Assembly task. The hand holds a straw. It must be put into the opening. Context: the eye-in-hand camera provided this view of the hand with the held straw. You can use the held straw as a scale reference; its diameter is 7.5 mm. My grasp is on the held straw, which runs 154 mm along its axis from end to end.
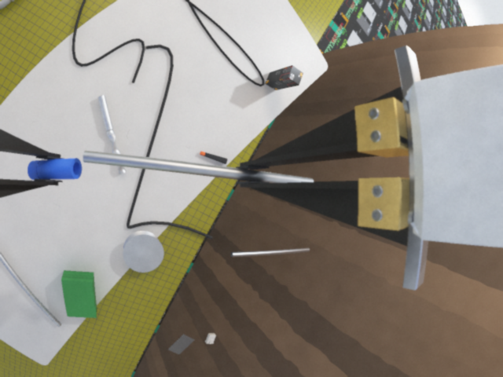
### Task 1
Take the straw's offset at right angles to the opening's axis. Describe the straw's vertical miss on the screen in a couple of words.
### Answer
Too far up
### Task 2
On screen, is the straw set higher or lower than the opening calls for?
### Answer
higher
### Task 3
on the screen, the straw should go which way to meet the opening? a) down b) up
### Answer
a
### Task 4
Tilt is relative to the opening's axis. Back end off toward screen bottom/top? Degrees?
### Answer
Toward screen bottom, 7°
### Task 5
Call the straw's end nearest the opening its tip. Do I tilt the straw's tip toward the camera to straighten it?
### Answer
No.
